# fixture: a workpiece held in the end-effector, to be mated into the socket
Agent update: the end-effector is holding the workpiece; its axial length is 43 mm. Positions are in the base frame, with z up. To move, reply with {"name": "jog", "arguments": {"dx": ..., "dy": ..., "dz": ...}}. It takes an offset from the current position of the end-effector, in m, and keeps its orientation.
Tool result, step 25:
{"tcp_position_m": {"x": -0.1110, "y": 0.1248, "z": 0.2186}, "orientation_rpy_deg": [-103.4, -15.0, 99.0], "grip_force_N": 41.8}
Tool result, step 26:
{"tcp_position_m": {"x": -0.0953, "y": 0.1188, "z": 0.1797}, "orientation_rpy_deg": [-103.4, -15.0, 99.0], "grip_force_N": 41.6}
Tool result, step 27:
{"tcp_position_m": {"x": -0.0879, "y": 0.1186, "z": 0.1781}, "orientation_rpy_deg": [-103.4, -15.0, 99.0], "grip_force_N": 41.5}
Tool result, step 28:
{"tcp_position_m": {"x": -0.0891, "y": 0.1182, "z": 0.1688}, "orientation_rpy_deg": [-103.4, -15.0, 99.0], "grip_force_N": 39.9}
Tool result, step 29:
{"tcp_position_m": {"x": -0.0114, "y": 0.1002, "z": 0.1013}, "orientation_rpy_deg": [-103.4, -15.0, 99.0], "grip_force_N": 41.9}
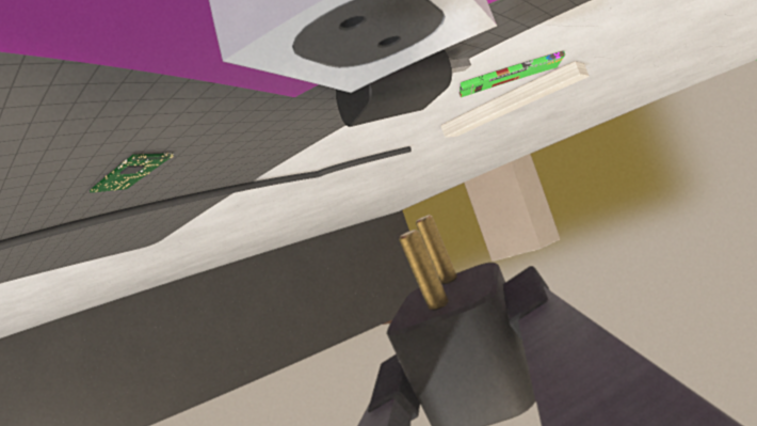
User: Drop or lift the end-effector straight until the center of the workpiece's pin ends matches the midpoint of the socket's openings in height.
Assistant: {"name": "jog", "arguments": {"dx": 0.0000, "dy": 0.0000, "dz": -0.0441}}

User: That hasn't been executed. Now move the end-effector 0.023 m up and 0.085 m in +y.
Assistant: {"name": "jog", "arguments": {"dx": 0.0000, "dy": 0.0850, "dz": 0.0230}}

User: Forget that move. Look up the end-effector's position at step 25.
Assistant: {"x": -0.1110, "y": 0.1248, "z": 0.2186}
